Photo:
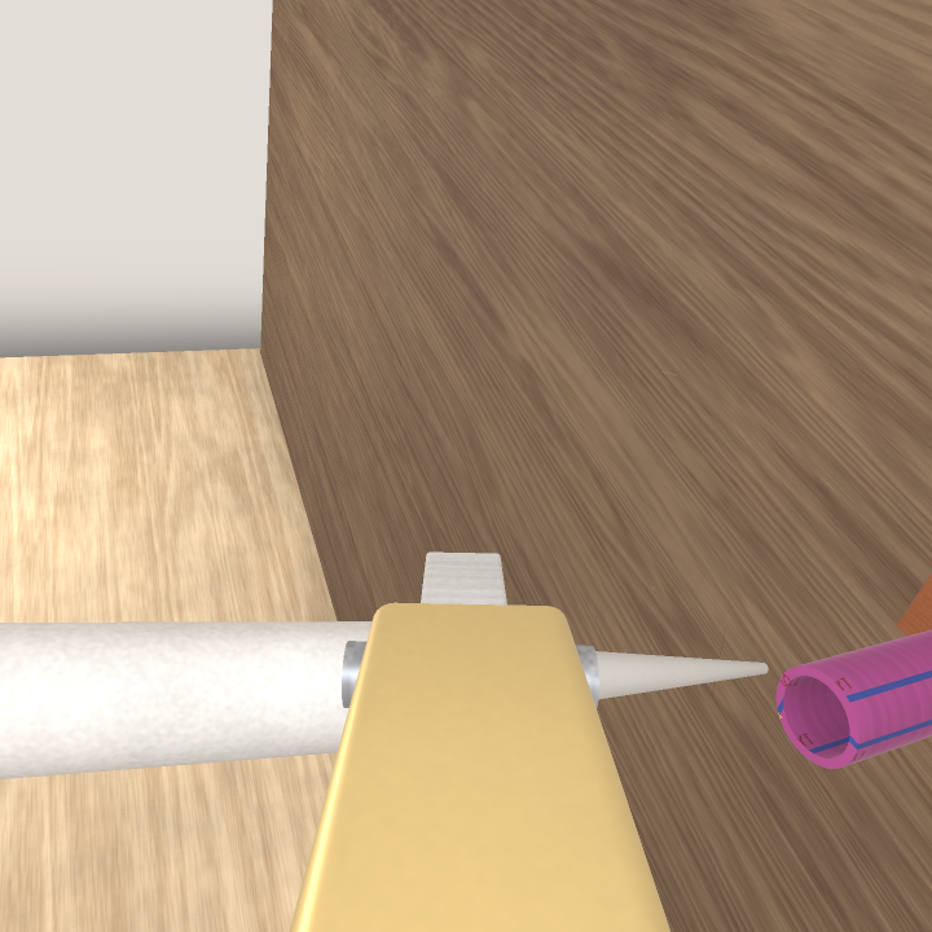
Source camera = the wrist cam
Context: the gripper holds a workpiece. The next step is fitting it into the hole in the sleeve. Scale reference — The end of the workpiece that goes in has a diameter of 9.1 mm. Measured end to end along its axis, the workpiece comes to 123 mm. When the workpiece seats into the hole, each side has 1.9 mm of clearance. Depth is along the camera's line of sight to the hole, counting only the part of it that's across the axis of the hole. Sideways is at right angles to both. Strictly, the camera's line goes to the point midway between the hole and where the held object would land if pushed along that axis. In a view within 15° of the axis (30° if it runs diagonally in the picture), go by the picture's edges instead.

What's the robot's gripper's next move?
Tilt the workpiece's tail end 8° toward the bottom of the picture and 7° away from the viewer, pivoting on its tip. Move the workpiece 9 mm toward the bottom of the picture and 4 mm toward the viewer. Then push it straight in.
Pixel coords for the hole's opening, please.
(815, 716)
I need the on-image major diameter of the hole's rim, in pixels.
89 px
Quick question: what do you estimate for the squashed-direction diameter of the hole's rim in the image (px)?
56 px
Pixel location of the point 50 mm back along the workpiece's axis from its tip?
(502, 678)
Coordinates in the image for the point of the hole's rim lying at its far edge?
(788, 722)
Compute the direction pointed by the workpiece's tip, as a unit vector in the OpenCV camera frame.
[0.90, 0.09, 0.42]
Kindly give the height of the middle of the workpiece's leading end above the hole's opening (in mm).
3 mm
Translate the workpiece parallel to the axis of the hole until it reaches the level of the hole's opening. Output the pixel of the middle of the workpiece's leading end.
(776, 664)
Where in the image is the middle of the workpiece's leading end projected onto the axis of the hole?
(801, 720)
